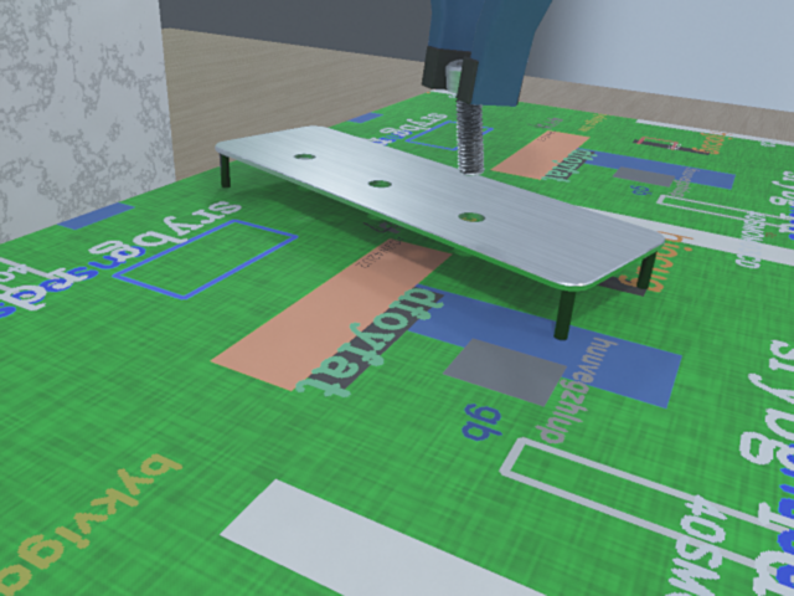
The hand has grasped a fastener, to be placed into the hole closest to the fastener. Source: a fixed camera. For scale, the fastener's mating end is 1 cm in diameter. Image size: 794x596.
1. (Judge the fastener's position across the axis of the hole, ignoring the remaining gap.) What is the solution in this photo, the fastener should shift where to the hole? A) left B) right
B
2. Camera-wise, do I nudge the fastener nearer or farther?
farther
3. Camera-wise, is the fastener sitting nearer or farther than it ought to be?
nearer
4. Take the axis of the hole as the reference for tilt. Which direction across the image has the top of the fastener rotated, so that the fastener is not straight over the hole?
Left
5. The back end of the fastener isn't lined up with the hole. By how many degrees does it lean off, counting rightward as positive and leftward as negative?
-8°
